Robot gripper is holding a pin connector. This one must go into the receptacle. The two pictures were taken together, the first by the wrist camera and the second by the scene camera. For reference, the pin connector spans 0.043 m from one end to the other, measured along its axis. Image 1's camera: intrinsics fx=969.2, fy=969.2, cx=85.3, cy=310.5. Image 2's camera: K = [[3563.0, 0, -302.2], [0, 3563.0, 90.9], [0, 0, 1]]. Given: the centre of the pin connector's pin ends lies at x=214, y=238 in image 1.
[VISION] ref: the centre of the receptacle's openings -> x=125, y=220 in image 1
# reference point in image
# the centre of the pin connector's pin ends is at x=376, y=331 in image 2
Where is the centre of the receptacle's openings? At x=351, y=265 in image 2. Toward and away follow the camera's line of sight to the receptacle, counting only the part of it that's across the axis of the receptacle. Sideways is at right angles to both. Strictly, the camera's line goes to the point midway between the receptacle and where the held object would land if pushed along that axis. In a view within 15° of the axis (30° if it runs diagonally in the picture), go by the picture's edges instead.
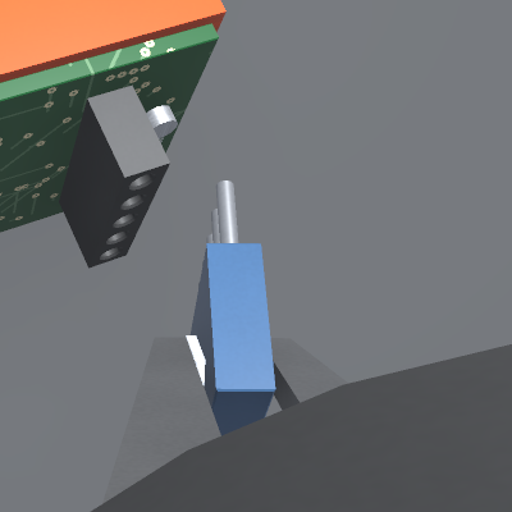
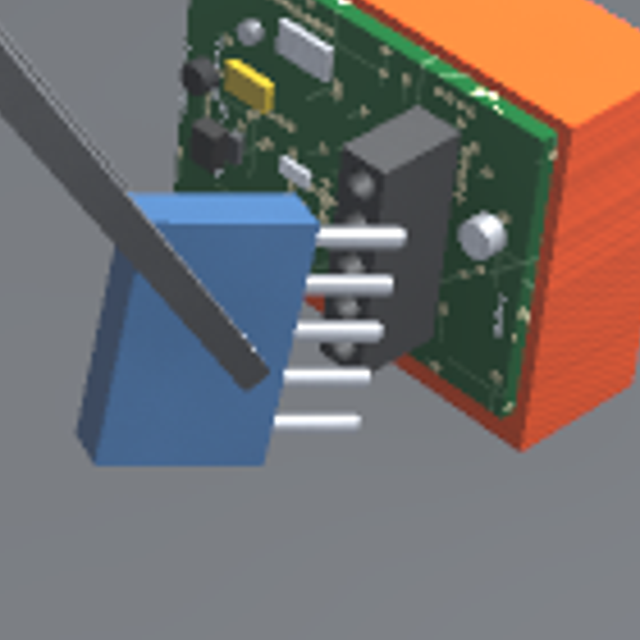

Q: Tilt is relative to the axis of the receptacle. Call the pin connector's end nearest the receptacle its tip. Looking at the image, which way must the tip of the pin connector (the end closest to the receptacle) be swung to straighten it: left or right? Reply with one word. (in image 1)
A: left

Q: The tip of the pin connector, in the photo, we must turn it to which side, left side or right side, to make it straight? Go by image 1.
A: left

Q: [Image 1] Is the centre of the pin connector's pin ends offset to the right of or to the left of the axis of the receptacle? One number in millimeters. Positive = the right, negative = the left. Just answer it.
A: +14

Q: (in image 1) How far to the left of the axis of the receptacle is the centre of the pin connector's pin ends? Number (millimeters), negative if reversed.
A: -14

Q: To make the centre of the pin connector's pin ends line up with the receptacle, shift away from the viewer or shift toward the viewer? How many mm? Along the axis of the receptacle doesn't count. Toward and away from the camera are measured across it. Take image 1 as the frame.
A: 4 mm toward

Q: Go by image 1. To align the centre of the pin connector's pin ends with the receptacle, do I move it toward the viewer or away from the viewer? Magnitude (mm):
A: 4 mm toward

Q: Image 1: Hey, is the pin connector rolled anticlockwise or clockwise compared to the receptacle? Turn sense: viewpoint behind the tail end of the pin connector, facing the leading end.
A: anticlockwise

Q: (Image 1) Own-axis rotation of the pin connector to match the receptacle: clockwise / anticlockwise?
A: clockwise

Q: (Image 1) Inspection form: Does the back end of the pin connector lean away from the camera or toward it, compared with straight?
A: The back end leans 21° toward the camera.

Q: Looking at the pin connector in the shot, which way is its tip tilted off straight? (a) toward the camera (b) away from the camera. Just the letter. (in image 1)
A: b
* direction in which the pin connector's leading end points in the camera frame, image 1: [0.01, -0.86, 0.52]
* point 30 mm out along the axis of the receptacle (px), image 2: x=209, y=344
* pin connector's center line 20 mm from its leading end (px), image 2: x=252, y=331
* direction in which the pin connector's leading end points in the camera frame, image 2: [0.96, 0.02, 0.26]
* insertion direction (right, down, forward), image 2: [0.80, -0.37, 0.48]
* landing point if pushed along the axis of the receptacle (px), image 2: x=421, y=306
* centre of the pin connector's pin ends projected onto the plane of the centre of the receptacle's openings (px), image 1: x=193, y=195

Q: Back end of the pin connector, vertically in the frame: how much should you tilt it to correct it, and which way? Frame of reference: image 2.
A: 27°, down

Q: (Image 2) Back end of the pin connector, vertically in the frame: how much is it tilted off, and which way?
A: 27°, up
